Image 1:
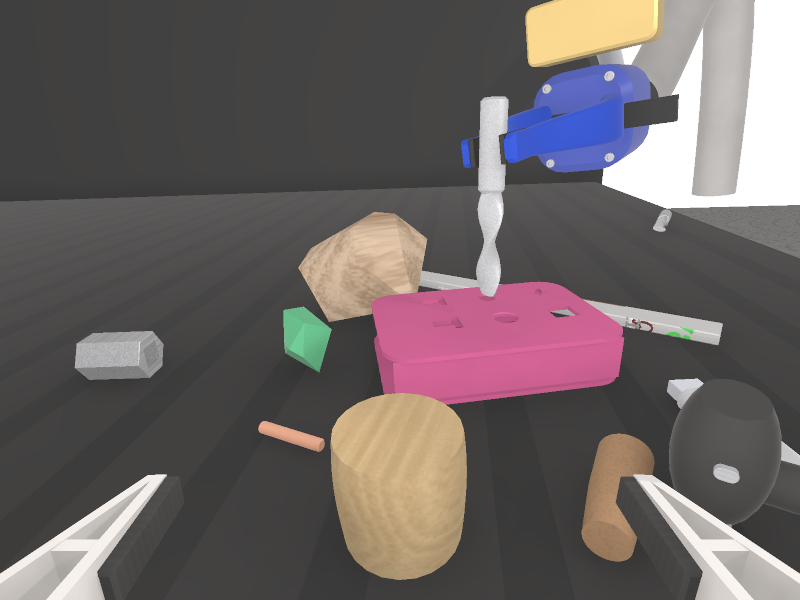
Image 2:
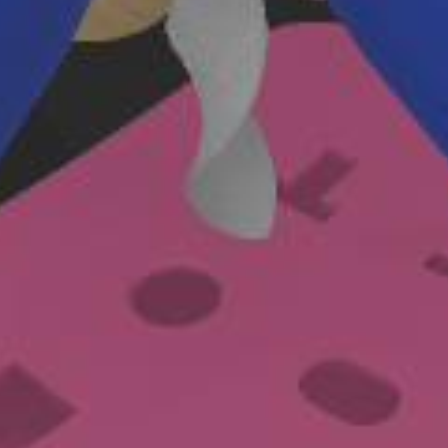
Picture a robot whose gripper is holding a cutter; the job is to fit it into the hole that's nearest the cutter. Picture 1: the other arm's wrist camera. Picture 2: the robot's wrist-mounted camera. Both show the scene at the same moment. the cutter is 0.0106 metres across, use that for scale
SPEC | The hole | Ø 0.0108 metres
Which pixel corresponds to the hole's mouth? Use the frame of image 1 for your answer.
(505, 317)
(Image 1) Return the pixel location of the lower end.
(487, 293)
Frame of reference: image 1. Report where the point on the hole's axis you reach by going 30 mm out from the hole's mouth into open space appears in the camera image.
(508, 251)
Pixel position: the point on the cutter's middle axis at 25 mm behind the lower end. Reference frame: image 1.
(489, 236)
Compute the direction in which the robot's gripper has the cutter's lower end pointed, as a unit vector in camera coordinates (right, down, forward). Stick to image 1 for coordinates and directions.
[0.03, 0.95, 0.31]
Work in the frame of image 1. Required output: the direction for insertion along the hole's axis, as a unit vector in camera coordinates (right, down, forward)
[0.05, 0.93, 0.36]
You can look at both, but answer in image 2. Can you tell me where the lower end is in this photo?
(232, 218)
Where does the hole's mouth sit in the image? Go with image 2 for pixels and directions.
(176, 292)
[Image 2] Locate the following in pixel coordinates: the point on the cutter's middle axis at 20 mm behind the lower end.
(222, 106)
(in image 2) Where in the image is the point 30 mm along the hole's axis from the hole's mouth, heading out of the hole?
(151, 126)
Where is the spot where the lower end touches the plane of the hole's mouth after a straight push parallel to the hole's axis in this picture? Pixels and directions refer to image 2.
(238, 273)
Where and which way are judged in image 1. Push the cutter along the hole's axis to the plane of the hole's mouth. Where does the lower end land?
(487, 315)
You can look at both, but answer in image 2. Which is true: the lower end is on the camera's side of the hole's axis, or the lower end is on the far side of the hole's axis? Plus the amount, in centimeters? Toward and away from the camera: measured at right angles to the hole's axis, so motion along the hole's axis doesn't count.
0.21 cm to the far side
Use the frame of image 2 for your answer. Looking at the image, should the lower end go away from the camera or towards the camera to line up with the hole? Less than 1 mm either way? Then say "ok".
Towards
